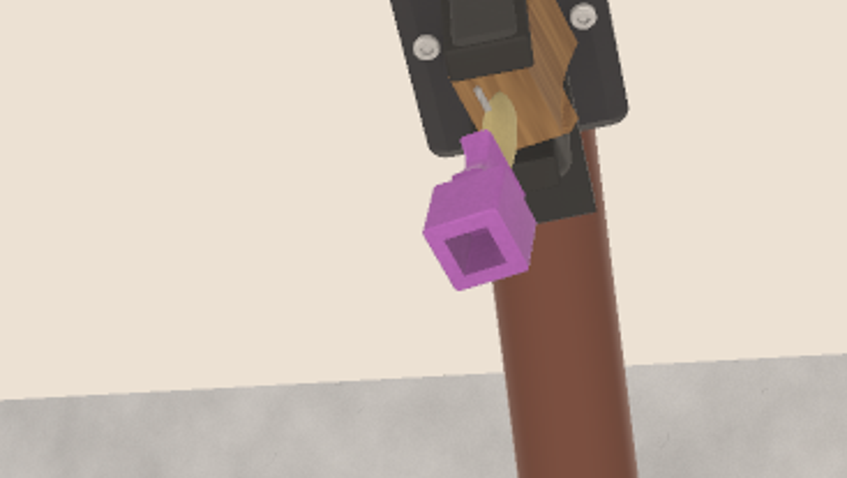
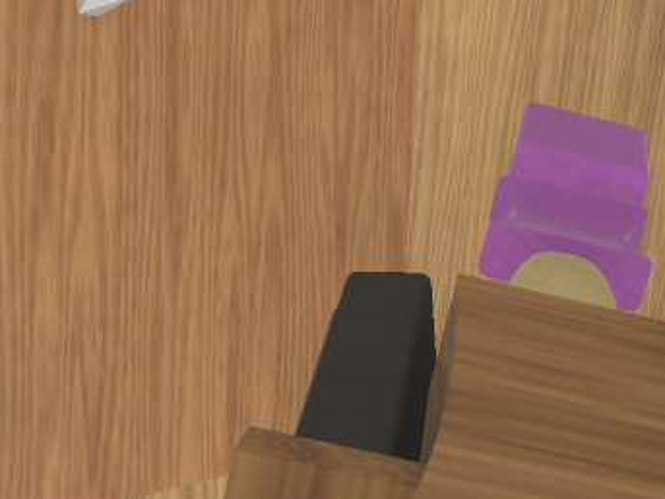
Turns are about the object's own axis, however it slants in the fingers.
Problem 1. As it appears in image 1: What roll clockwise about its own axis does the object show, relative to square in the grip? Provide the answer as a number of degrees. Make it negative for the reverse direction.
-14

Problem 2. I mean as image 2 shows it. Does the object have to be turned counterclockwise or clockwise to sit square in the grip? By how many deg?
counterclockwise, 14°

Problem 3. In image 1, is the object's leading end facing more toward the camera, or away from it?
toward
